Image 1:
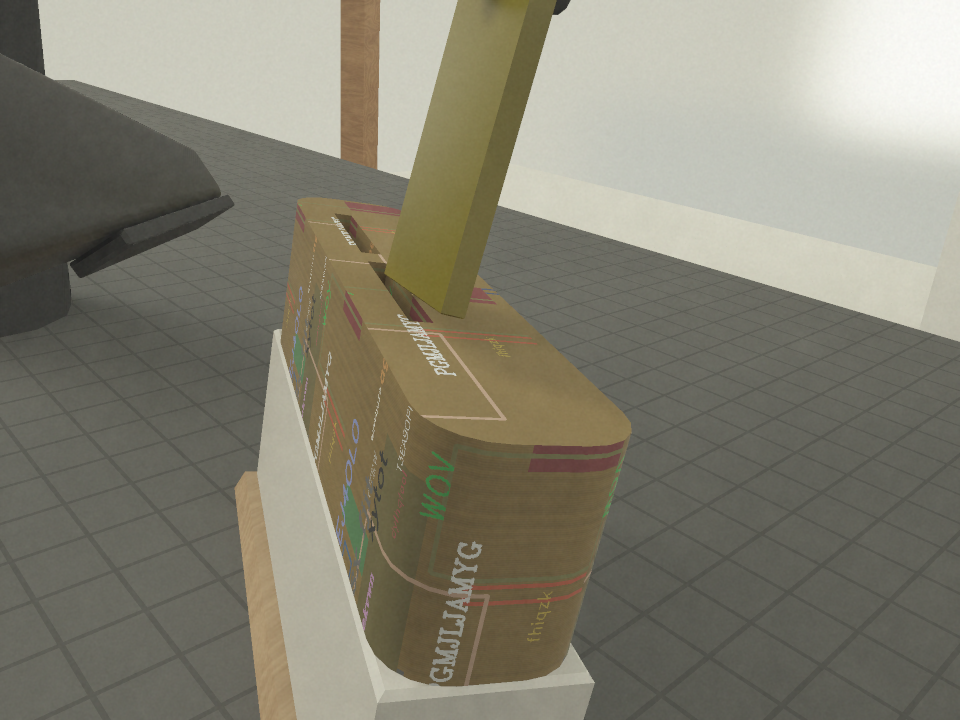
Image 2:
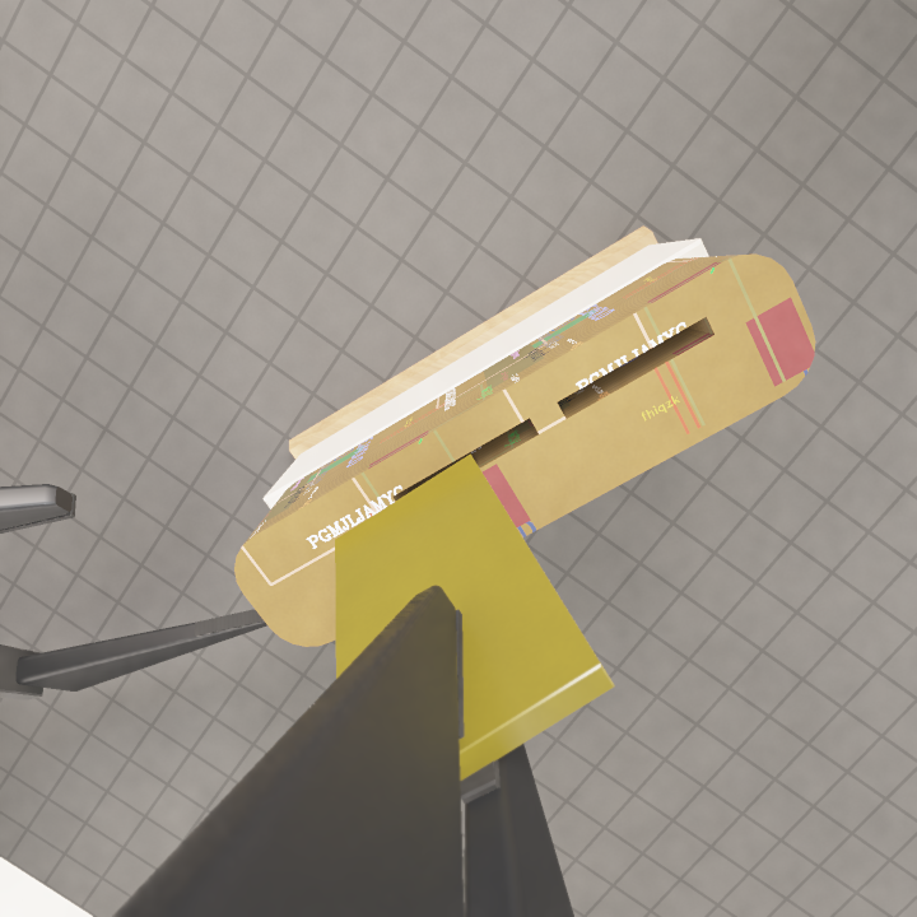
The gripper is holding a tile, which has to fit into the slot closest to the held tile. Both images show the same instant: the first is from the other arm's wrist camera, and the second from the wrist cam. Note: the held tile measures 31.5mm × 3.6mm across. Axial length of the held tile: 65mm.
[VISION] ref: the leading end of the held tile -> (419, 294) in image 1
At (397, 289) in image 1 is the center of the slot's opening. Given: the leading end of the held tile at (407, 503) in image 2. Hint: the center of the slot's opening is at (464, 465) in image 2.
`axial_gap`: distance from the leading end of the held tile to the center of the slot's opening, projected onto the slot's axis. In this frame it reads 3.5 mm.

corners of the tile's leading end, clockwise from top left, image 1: (384, 274), (403, 279), (464, 319), (440, 314)
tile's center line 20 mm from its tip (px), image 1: (455, 166)
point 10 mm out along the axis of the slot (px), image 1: (407, 231)
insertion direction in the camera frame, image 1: [-0.19, 0.92, 0.34]
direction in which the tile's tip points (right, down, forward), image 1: [-0.28, 0.95, 0.17]
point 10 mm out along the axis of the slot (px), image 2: (465, 482)
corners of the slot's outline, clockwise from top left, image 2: (392, 496), (529, 417), (539, 434), (402, 511)
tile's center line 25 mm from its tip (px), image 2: (424, 565)
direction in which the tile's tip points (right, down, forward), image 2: [-0.19, -0.33, 0.92]
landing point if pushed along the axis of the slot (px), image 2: (408, 497)
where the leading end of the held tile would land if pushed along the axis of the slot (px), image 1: (416, 315)

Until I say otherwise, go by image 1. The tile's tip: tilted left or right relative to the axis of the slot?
left

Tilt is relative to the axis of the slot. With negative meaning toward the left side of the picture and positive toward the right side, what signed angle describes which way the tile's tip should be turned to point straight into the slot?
+5°

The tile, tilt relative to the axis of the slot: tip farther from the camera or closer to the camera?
closer

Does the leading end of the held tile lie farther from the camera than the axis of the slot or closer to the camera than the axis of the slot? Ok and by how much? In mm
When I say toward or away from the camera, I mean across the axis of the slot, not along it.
13 mm closer
